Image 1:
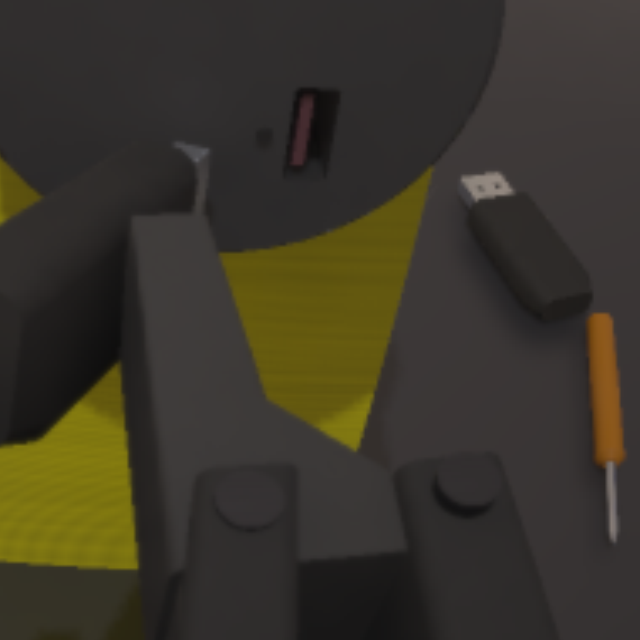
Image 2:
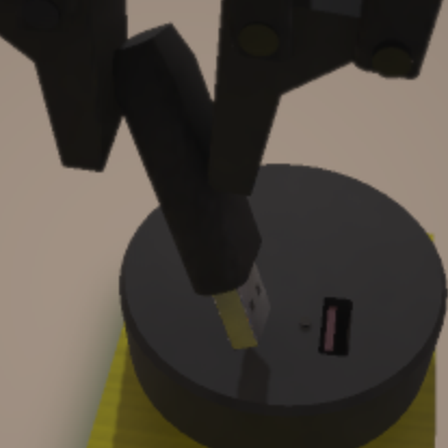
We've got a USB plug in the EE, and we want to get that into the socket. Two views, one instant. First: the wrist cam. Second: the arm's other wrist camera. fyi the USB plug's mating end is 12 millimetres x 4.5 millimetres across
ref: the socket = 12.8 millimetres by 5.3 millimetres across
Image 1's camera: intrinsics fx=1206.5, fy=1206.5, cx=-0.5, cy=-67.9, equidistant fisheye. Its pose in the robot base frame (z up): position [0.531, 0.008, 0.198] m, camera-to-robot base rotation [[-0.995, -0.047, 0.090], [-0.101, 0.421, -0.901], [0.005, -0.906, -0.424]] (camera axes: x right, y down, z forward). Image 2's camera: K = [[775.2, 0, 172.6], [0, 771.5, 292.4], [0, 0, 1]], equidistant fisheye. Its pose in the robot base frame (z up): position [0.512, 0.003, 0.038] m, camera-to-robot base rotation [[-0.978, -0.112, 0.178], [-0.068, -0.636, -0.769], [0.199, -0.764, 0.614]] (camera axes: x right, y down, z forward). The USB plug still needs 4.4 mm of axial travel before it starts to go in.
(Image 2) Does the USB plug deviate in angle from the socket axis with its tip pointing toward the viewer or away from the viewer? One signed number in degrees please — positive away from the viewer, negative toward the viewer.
-21

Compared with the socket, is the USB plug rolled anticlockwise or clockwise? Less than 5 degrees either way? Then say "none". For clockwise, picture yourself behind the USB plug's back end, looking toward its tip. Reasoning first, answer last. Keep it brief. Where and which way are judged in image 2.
Across its tip, its midline runs from [240, 330] to [265, 326]
Matched to the socket, that would run from [240, 330] to [265, 326]
So it's rolled about 0°
=> none

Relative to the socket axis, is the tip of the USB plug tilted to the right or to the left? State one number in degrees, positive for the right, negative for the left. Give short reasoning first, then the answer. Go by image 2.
Tip at [252, 328]
50 mm back along its center line: [144, 43]
If it were straight, that would be at [255, 78]
The difference has a component of 131.4 px to the left
At about 7.5 px/mm, that's 131.4 / 7.5 = 17.5 mm
Its back end leans asin(17.5 / 50) = 20° that way, so its tip points to the right
=> 20

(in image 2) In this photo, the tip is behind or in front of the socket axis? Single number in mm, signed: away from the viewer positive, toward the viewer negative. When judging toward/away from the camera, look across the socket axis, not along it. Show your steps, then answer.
Image 2: tip at [252, 328], socket at [336, 325]
Image 1: tip at [186, 195], socket at [311, 135]
Let g be the gap along the axis, d the offset away from image 2's camera, and s the offset to the right in image 2
s ≈ -14.1 mm
In image 2 it looks -2.6 mm out along the axis: 0.61 g + 0.79 d + 0.07 s = -2.6
In image 1 it looks 3.7 mm out along the axis: 0.58 g - 0.78 d + 0.22 s = 3.7
Solving: g = 4.4 mm, d = -5.4 mm
=> -5.4
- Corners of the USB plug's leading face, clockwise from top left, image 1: [174, 141], [212, 149], [197, 249], [160, 240]
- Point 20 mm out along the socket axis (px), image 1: [333, 248]
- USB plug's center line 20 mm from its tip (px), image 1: [123, 248]
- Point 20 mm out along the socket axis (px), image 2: [348, 248]
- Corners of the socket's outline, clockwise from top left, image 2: [324, 296], [352, 299], [348, 357], [317, 353]
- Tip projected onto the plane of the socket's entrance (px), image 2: [252, 343]
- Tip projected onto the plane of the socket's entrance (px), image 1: [185, 173]
